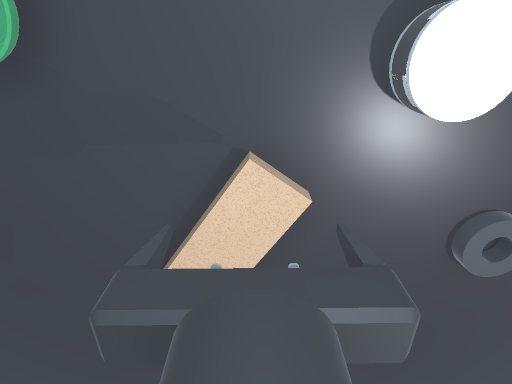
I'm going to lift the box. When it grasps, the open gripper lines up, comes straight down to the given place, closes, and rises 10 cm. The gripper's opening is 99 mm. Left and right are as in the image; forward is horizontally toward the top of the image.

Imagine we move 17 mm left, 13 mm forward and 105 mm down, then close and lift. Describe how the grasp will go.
It slips out as the fingers close.

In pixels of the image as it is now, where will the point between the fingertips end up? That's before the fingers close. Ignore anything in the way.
(235, 154)

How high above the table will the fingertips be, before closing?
9 mm
